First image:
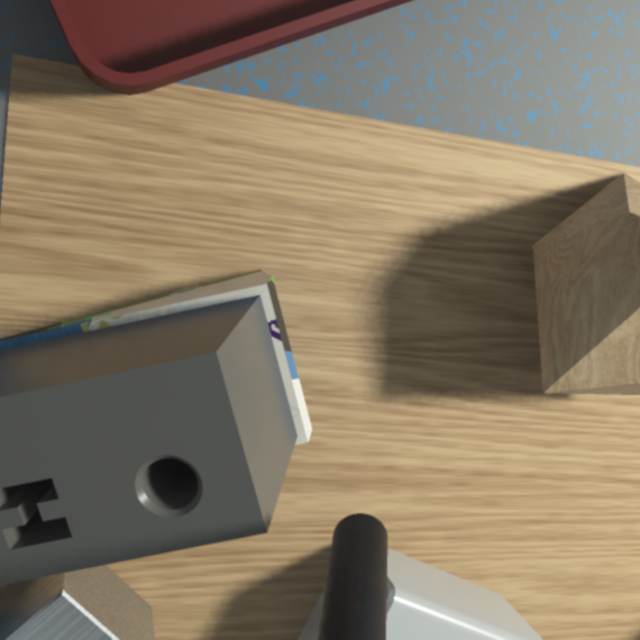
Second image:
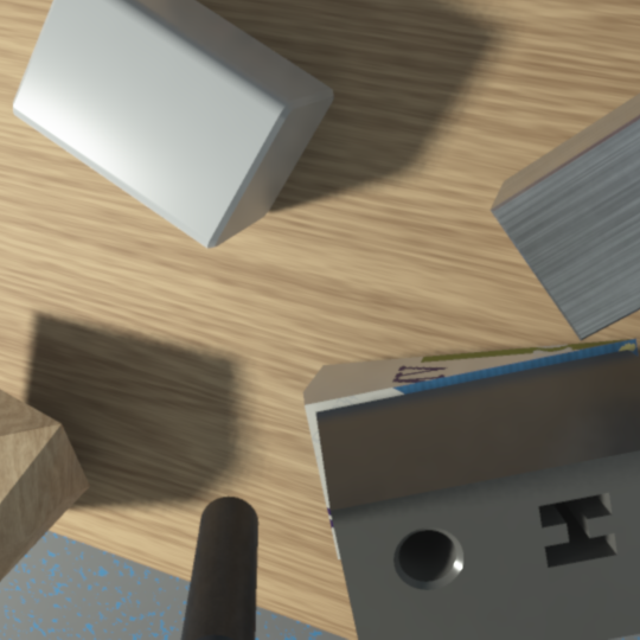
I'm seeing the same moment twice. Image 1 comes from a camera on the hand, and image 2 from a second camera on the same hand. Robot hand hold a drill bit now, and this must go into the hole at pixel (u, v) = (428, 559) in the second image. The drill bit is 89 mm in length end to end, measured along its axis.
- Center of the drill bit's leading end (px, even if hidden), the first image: (360, 535)
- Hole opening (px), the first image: (168, 486)
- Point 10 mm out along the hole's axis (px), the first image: (152, 512)
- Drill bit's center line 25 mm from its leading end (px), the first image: (353, 618)
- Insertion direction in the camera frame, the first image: [0.00, -0.24, 0.97]
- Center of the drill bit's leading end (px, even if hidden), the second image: (229, 520)
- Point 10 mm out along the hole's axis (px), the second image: (439, 591)
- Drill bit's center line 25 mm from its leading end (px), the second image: (221, 604)
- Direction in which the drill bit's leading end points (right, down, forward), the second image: [0.01, -0.24, 0.97]
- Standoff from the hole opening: 2.1 mm
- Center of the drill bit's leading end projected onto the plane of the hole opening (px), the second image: (230, 514)
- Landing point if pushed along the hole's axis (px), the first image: (361, 529)
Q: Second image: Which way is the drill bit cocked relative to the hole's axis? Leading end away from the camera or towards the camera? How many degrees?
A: 0°
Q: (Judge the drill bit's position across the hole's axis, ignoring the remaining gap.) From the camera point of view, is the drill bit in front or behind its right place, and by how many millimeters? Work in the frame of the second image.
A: In front, 13.7 mm
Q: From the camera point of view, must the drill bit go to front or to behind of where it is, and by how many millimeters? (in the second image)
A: To behind, 13.7 mm
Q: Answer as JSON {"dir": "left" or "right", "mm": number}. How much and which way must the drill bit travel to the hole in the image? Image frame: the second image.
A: {"dir": "right", "mm": 33.8}
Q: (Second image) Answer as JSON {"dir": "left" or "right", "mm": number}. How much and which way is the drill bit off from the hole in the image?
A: {"dir": "left", "mm": 33.8}
